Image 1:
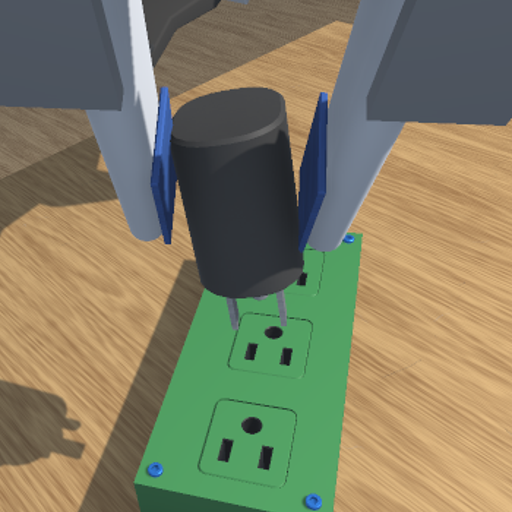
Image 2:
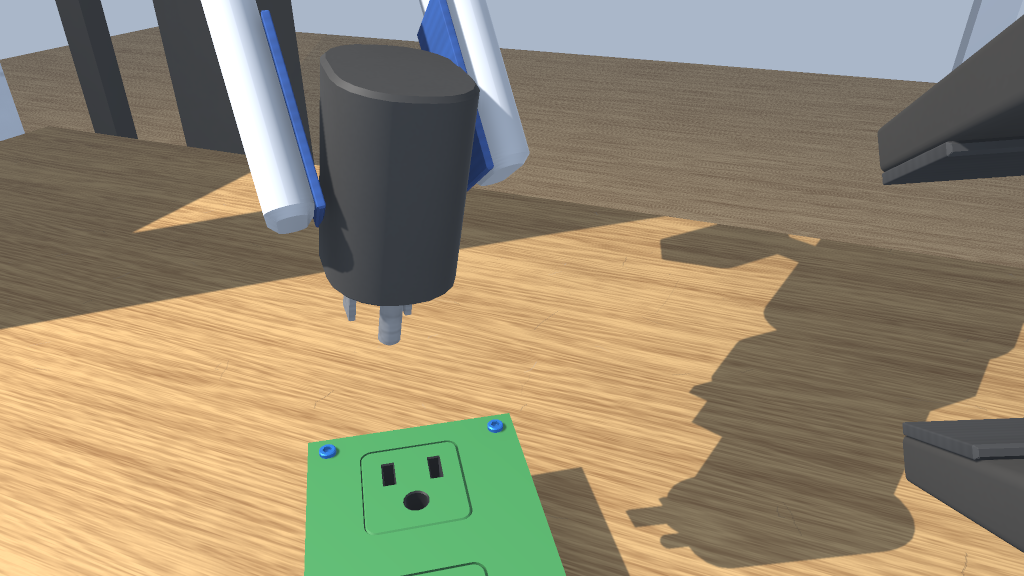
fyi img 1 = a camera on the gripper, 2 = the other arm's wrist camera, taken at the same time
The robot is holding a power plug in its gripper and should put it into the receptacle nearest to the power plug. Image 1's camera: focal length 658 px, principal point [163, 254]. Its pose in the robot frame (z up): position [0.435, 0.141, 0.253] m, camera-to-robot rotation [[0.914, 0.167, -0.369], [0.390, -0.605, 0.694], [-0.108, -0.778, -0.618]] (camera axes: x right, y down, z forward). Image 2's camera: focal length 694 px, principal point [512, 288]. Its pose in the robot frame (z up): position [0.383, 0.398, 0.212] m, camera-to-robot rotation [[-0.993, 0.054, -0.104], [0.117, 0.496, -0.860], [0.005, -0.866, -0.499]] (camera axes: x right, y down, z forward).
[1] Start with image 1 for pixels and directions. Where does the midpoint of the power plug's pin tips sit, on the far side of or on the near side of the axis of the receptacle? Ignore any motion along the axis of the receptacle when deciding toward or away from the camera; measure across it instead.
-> Far side
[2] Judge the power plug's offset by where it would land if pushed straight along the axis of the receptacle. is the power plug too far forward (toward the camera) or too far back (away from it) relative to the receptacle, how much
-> too far back, 3 mm
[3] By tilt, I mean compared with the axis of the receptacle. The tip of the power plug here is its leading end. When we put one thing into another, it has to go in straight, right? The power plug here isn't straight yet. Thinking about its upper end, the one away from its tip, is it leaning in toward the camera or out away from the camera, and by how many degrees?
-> Out away from the camera, 6 degrees.
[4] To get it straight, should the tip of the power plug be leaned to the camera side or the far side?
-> Lean it 6° to the far side.
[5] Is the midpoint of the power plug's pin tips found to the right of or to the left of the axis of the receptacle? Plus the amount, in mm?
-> Right, 5 mm
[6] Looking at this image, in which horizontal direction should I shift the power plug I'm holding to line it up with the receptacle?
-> To the left.
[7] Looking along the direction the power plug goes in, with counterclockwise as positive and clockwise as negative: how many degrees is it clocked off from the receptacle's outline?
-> 10°
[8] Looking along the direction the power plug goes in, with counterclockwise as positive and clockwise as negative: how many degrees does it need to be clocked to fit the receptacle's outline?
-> -10°
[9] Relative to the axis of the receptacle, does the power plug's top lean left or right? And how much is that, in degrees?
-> Left, 7°
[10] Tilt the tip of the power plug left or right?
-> Left
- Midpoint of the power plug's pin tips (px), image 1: [260, 309]
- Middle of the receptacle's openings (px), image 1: [248, 440]
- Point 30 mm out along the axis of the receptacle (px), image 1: [245, 377]
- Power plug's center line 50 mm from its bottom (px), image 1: [230, 140]
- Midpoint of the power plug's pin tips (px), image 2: [382, 324]
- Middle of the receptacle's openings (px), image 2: [414, 484]
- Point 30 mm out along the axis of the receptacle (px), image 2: [406, 395]
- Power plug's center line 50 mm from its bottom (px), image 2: [397, 105]
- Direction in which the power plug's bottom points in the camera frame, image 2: [-0.15, 0.84, 0.53]
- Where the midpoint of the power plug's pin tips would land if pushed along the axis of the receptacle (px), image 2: [400, 498]
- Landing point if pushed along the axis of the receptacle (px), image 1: [263, 431]
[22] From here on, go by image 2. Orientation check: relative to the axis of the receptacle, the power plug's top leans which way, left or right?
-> Right
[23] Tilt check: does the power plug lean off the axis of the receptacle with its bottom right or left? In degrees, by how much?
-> Left, 8°
